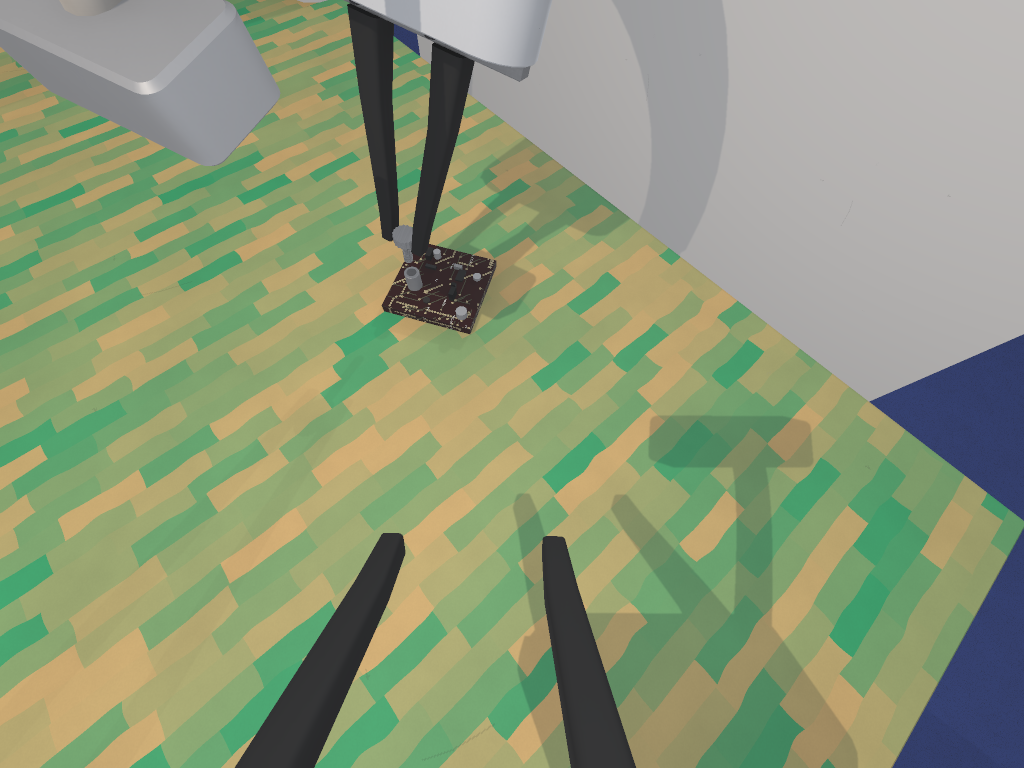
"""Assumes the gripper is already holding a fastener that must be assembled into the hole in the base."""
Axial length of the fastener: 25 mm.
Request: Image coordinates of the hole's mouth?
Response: [411, 272]
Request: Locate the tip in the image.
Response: [408, 259]
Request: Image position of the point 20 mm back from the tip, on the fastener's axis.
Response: [405, 239]
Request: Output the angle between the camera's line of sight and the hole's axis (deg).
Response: 41 deg
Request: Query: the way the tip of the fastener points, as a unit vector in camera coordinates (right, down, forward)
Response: [-0.11, 0.36, 0.92]
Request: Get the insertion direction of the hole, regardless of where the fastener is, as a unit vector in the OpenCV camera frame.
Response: [-0.03, 0.41, 0.91]
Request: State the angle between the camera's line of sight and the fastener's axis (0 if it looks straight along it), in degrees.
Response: 38 deg
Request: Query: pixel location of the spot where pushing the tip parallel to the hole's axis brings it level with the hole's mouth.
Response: [412, 271]
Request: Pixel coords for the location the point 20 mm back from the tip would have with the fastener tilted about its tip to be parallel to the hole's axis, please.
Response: [402, 237]
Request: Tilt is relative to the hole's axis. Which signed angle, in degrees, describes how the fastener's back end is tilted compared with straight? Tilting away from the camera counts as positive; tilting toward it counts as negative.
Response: -4°
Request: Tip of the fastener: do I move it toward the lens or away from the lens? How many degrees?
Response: Toward the lens, 4°
